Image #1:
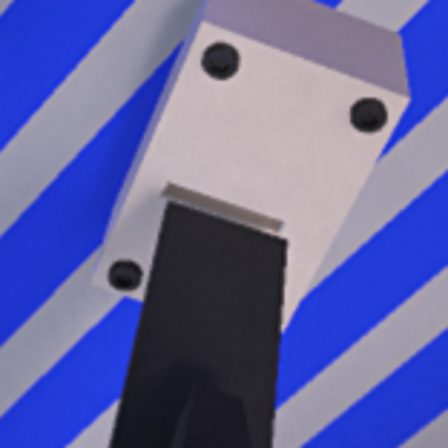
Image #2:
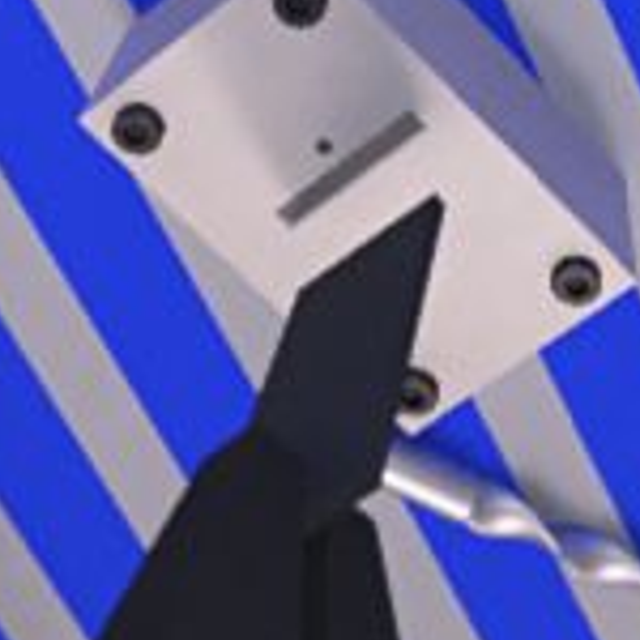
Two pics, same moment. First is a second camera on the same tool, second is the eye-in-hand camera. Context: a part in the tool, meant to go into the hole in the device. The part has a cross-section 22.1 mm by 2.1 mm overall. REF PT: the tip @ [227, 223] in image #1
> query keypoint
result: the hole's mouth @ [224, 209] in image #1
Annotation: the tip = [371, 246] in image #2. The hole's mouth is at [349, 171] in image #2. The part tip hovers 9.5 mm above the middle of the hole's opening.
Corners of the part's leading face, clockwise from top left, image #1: [168, 199], [288, 238], [284, 246], [164, 207]
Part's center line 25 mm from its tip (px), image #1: [207, 349]
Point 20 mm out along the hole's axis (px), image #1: [211, 290]
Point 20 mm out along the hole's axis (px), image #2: [327, 279]
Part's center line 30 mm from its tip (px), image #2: [315, 428]
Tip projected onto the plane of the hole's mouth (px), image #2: [379, 197]
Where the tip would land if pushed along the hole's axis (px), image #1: [232, 187]

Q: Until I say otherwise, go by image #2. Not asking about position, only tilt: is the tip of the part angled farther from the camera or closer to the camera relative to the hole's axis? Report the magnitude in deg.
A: Farther, 3°

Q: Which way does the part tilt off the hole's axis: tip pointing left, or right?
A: Right

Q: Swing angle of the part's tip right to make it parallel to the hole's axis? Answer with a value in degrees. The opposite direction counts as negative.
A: -5

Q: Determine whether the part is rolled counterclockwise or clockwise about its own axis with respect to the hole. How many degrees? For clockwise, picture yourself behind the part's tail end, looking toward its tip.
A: 0°

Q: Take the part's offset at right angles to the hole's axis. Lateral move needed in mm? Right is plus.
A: -4.3 mm

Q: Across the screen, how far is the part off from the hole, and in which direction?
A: 4.3 mm to the right

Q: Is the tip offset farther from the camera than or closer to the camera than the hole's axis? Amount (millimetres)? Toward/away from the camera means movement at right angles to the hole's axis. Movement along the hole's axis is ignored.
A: Farther, 3.0 mm

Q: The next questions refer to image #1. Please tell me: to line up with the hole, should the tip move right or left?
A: Left
